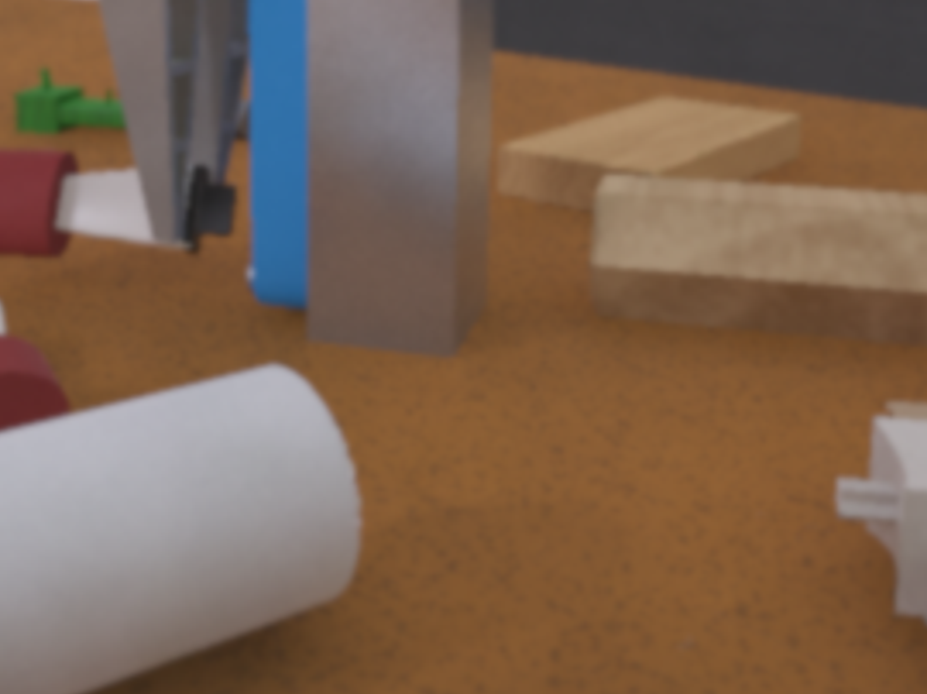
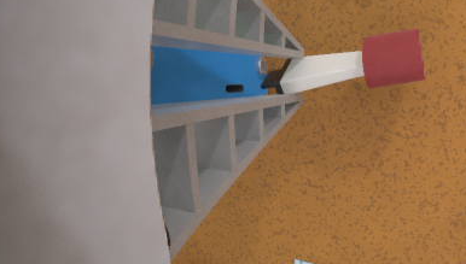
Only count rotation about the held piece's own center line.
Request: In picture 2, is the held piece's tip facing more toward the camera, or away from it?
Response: Away
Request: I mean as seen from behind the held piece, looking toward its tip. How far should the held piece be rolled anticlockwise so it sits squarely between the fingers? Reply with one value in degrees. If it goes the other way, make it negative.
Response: -30
